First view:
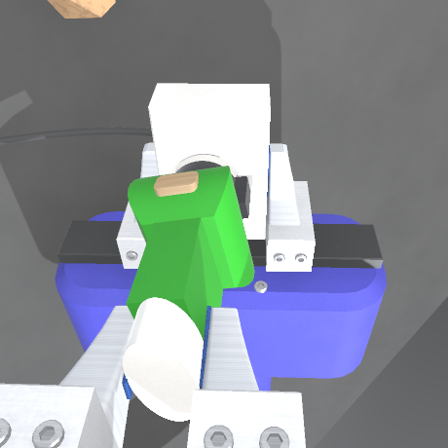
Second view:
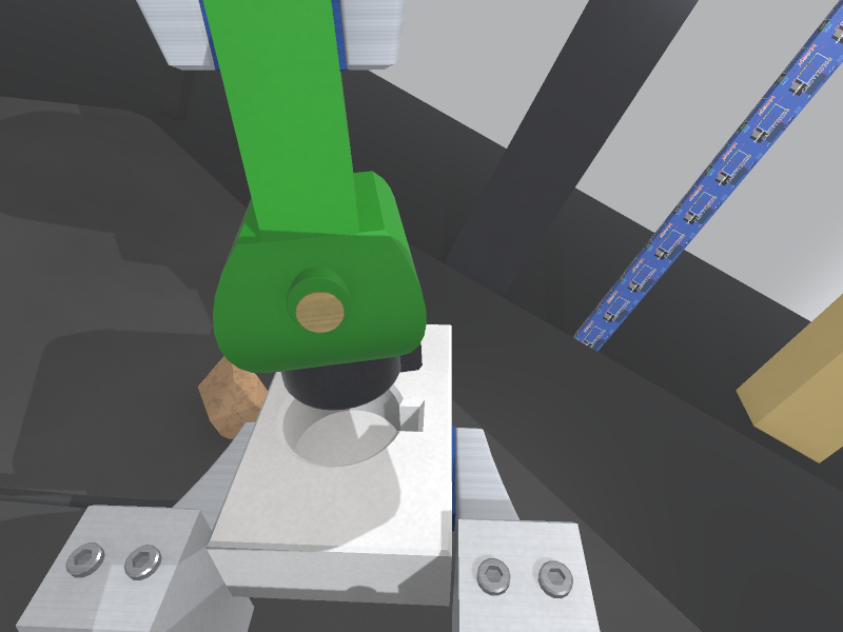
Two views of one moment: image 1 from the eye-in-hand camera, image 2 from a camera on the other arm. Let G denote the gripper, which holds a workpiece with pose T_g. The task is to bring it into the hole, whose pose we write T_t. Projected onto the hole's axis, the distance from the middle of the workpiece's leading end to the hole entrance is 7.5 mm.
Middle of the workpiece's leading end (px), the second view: x=343, y=370
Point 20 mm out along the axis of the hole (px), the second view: x=328, y=329
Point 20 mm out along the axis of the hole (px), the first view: x=200, y=223
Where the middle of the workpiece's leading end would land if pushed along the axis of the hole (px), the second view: x=347, y=398
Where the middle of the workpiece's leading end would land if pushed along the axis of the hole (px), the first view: x=207, y=174
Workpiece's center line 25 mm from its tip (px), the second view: x=322, y=247
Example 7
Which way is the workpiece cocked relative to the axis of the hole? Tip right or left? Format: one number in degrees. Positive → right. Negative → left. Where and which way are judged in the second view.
1
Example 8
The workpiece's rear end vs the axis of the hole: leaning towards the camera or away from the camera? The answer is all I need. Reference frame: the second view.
Away
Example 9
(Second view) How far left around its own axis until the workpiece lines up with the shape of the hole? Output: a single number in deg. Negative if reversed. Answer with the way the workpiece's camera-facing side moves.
11
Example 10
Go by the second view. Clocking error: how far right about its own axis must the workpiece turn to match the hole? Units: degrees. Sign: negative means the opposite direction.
-11
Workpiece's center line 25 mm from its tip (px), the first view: x=194, y=239
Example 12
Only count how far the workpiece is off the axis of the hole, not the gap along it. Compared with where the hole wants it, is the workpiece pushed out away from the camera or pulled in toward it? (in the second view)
Pushed out
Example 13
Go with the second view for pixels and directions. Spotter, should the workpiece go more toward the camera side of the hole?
Yes
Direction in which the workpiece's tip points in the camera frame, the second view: [0.05, 0.83, 0.56]
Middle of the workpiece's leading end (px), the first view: x=205, y=188
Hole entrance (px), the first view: x=206, y=183
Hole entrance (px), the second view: x=341, y=413
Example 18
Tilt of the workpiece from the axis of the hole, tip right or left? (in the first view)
Right
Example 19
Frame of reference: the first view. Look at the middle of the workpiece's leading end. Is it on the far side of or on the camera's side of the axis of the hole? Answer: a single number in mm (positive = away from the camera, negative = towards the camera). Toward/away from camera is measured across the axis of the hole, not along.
-3.7
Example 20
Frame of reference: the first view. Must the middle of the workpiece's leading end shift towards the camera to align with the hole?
No
